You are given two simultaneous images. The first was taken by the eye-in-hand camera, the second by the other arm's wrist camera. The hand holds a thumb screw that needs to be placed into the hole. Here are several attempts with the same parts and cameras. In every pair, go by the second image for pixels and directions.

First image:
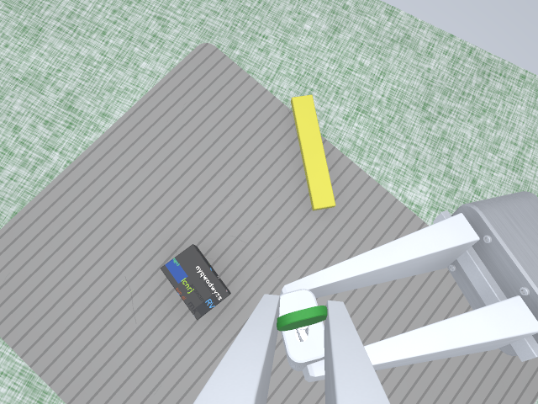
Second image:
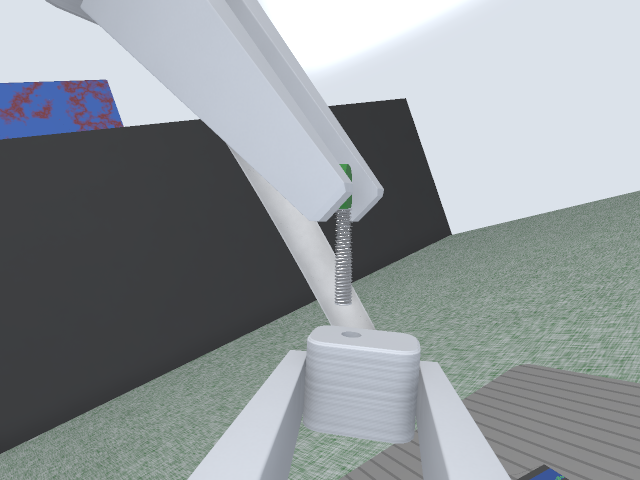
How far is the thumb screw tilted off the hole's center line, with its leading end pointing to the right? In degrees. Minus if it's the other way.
3
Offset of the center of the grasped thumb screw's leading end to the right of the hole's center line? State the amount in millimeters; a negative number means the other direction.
-3.3
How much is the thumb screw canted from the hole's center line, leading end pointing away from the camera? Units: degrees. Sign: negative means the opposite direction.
-2
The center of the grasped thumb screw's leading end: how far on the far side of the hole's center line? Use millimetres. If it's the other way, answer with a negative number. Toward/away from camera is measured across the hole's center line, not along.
1.5
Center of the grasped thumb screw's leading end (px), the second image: [343, 303]
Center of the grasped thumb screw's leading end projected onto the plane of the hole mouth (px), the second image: [341, 332]
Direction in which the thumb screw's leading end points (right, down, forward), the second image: [0.00, 1.00, 0.04]

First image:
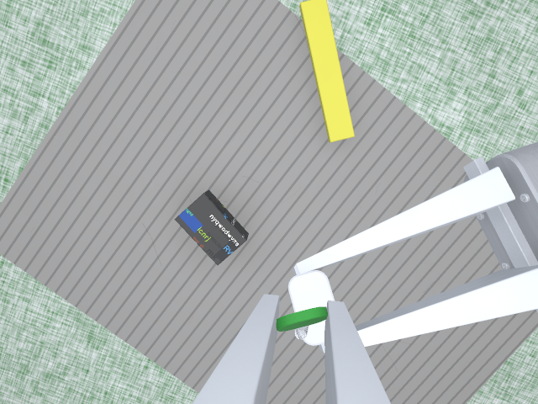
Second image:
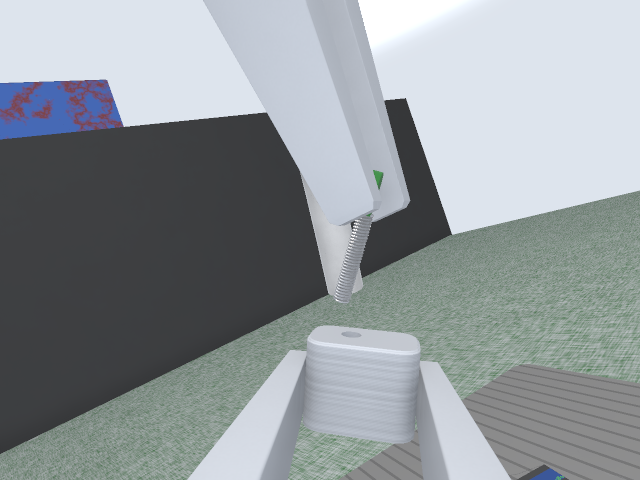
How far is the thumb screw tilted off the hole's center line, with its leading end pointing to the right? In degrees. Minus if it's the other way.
-12
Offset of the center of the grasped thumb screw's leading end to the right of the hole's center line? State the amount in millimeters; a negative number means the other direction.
-4.1
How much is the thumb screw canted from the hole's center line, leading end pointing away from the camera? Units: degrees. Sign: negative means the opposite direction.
9
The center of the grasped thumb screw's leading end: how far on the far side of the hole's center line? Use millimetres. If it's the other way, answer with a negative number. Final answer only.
8.5
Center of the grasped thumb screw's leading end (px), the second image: [341, 299]
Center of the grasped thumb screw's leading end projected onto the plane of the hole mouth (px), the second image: [339, 326]
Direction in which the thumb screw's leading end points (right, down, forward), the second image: [-0.24, 0.94, 0.24]

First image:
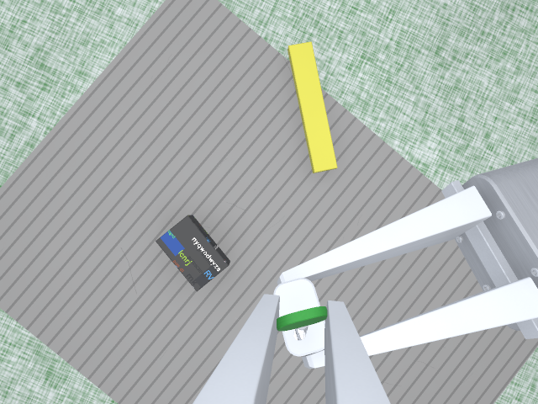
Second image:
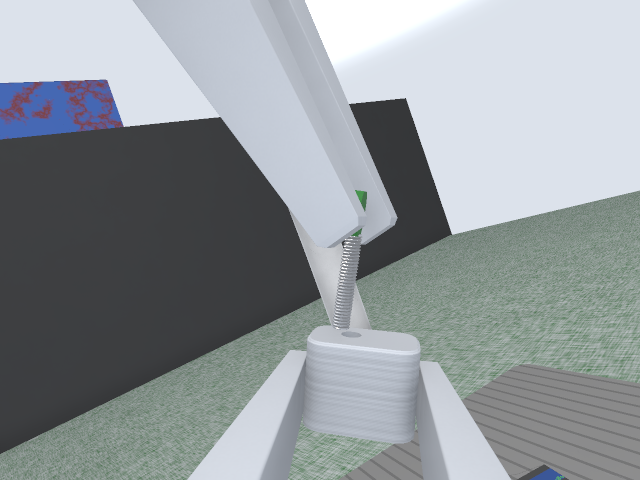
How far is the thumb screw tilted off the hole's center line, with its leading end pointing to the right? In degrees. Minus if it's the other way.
-4
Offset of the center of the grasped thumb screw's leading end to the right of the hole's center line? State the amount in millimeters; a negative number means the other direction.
-3.7
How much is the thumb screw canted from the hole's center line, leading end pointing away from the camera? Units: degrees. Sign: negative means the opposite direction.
3
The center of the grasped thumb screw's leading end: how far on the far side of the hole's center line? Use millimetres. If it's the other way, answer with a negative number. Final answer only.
1.9
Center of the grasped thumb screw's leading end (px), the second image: [340, 327]
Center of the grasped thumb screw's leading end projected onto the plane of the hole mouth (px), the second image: [340, 332]
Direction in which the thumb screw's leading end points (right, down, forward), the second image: [-0.13, 0.98, 0.14]

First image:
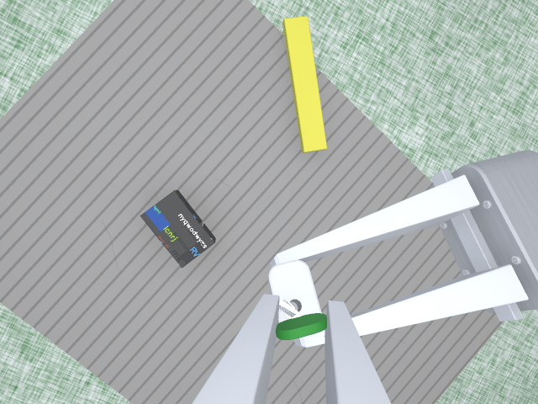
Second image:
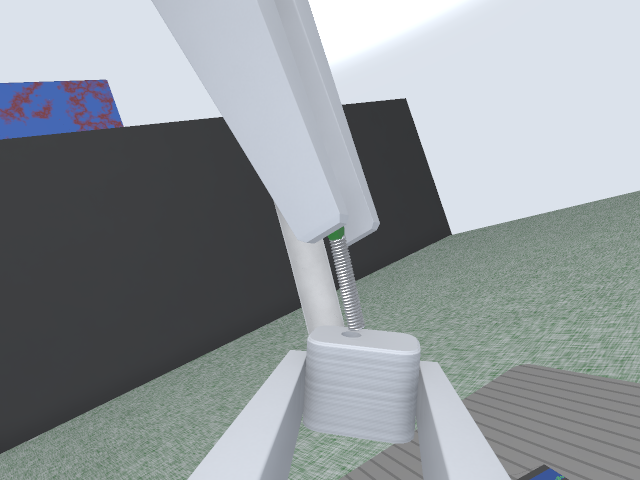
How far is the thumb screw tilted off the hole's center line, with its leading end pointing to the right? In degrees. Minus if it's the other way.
15
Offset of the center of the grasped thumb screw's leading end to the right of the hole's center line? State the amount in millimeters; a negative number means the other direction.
1.7
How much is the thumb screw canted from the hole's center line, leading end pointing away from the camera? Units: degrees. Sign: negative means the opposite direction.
3
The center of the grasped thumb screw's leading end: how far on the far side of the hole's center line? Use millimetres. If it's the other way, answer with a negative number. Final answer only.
5.1
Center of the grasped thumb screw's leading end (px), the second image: [356, 328]
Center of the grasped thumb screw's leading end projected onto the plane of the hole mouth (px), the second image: [356, 330]
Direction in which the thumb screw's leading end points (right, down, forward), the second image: [0.21, 0.97, 0.09]
